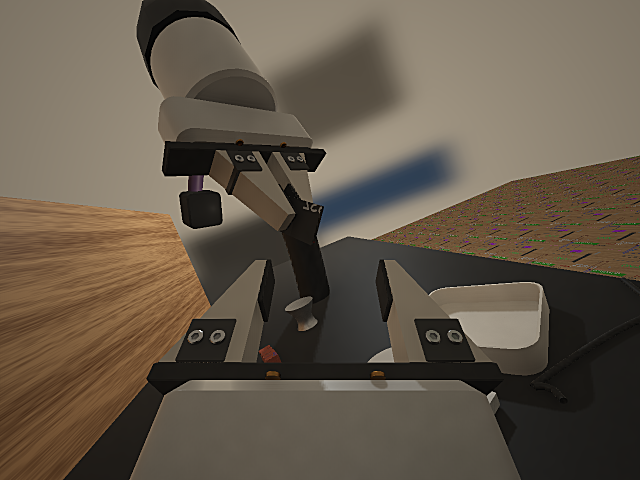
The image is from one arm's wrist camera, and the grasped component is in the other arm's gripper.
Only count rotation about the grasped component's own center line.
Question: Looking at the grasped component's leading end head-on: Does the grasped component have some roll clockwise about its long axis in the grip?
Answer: yes
